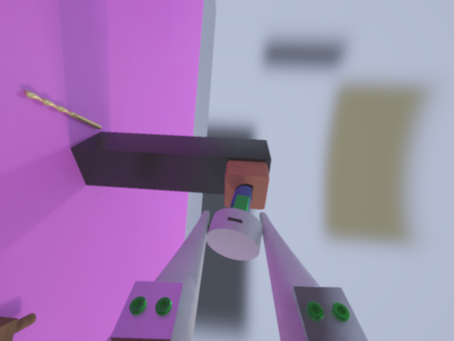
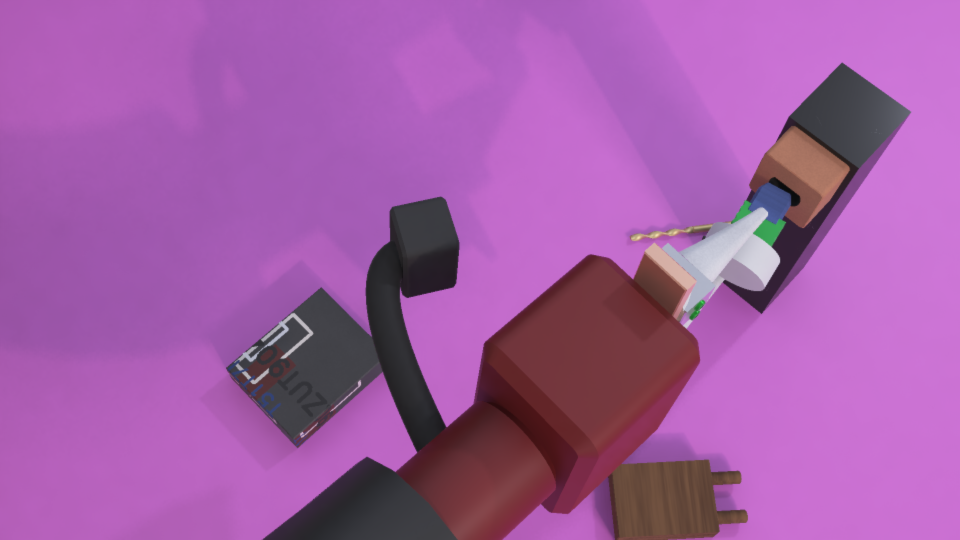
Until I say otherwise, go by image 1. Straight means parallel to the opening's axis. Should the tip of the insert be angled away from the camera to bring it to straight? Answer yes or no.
yes
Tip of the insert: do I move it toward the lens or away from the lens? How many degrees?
Away from the lens, 10°
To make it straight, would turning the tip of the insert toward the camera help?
No
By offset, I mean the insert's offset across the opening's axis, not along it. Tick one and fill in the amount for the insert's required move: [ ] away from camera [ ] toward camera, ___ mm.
Away from camera, 2.1 mm
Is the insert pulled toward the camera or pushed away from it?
pulled
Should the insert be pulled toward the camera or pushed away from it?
pushed
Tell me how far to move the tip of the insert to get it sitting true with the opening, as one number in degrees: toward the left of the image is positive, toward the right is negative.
11°
